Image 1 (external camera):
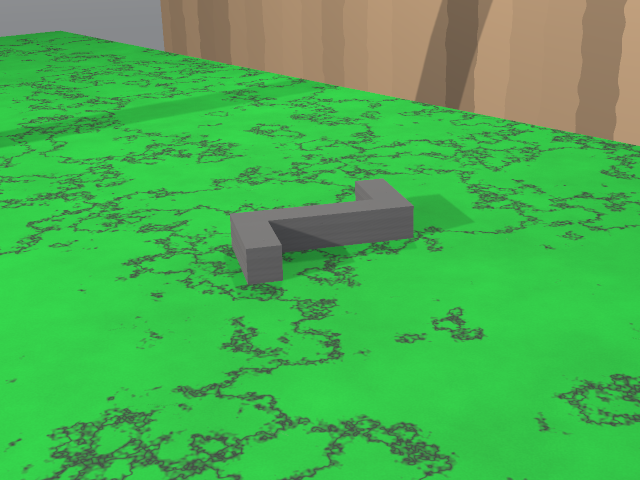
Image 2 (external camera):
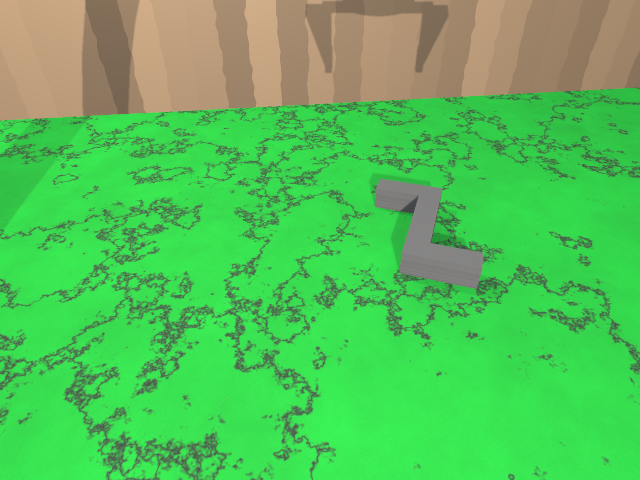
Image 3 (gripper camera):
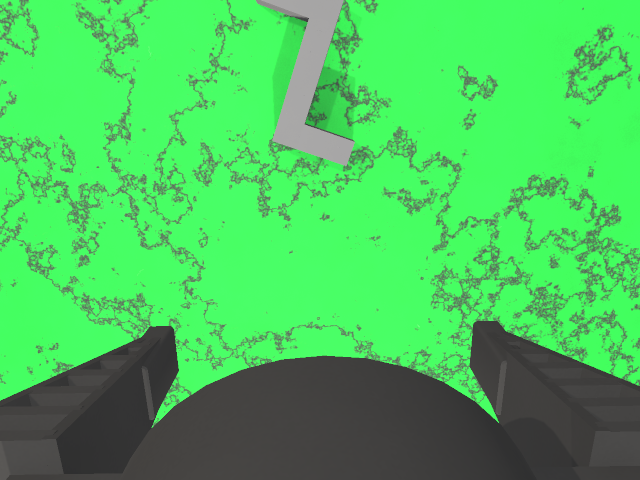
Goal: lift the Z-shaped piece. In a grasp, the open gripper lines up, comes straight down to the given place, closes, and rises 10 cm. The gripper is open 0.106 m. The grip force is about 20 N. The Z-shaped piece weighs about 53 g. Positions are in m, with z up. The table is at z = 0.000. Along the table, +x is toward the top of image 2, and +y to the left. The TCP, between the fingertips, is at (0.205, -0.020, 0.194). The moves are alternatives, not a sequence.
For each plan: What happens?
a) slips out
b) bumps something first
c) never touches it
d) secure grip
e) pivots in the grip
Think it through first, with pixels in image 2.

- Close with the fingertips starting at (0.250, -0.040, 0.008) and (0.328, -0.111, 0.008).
Open fingertips: (481, 278) and (539, 214)
Their height above the table: 0.008 m
Way in: a finger hits the Z-shaped piece at (472, 261).
Answer: b

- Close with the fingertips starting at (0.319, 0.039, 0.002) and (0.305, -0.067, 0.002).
Open fingertips: (360, 227) and (493, 236)
Their height above the table: 0.002 m
Way in: clear.
The fingers overlap it by 0.017 m from their tips.
Width at the pads: 0.020 m
Once gripped, the pads press on it head-on.
Weight: about 53 g
Center of mass: (422, 227), 0.004 m horizontally from the middle of where it's gripped
The pads can hold that.
Answer: d

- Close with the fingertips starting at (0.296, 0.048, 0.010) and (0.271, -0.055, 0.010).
Open fingertips: (351, 236) and (493, 256)
Their height above the table: 0.010 m
Way in: clear.
The fingers overlap it by 0.009 m from their tips.
Width at the pads: 0.019 m
Once gripped, the pads press on it about 5° from head-on.
Weight: about 53 g
Center of mass: (422, 227), 0.027 m horizontally from the middle of where it's gripped
The pads can hold that.
Answer: d

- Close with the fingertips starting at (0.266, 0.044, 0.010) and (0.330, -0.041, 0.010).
Open fingertips: (359, 260) and (455, 211)
Their height above the table: 0.010 m
Way in: clear.
The fingers overlap it by 0.009 m from their tips.
Width at the pads: 0.048 m
Once gripped, the pads press on it head-on.
Weight: about 53 g
Center of mass: (422, 227), 0.003 m horizontally from the middle of where it's gripped
The pads can hold that.
Answer: d

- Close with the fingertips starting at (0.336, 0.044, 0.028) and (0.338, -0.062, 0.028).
Open fingertips: (354, 189) and (483, 187)
Their height above the table: 0.028 m
Way in: clear.
Between the pads: nothing. They close 0.009 m short of it.
Answer: c

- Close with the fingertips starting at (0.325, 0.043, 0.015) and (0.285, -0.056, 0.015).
Open fingertips: (356, 210) and (490, 238)
Their height above the table: 0.015 m
Way in: clear.
The fingers overlap it by 0.004 m from their tips.
Width at the pads: 0.018 m
Once gripped, the pads press on it head-on.
Weight: about 53 g
Center of mass: (422, 227), 0.004 m horizontally from the middle of where it's gripped
The pads can hold that.
Answer: d

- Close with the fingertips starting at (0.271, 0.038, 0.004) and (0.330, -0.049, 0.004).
Open fingertips: (365, 263) and (464, 217)
Their height above the table: 0.004 m
Way in: clear.
The fingers overlap it by 0.015 m from their tips.
Width at the pads: 0.048 m
Once gripped, the pads press on it head-on.
Weight: about 53 g
Center of mass: (422, 227), 0.007 m horizontally from the middle of where it's gripped
The pads can hold that.
Answer: d

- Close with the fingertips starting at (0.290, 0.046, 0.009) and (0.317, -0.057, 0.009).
Open fingertips: (354, 241) and (478, 221)
Their height above the table: 0.009 m
Way in: clear.
The fingers overlap it by 0.010 m from their tips.
Width at the pads: 0.030 m
Once gripped, the pads press on it head-on.
Weight: about 53 g
Center of mass: (422, 227), 0.005 m horizontally from the middle of where it's gripped
The pads can hold that.
Answer: d
